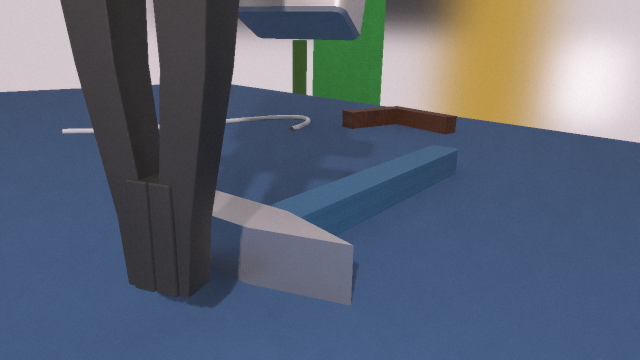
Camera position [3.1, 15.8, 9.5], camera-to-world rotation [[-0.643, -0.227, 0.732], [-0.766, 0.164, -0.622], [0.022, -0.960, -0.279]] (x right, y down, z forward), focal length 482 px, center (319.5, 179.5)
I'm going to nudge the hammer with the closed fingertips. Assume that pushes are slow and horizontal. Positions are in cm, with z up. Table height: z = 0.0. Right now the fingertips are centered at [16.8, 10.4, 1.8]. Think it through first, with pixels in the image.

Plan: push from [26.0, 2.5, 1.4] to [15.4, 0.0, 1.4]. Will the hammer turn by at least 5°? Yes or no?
Center of mass: [264, 228]
Path: [237, 186] to [412, 234]
Looking along the push, its line passes 3.3 cm left of the center of mass.
Pushing on the left turns it clockwise.
Answer: Yes
